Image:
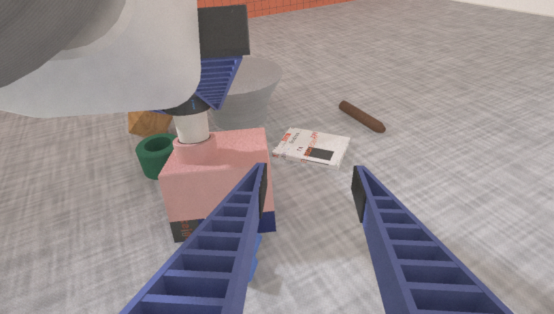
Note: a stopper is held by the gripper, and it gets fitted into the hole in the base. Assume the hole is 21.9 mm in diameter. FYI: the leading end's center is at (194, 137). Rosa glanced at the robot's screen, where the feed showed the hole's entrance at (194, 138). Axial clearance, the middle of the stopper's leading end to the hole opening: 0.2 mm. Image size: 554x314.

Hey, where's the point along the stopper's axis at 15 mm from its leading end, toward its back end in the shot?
(190, 116)

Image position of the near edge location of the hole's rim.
(195, 143)

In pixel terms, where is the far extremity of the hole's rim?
(193, 133)

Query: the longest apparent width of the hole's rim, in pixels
34

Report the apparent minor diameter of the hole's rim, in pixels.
10

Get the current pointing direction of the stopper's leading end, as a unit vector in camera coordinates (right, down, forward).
[0.07, 0.91, 0.41]

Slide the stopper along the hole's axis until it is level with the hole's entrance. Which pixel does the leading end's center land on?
(194, 138)
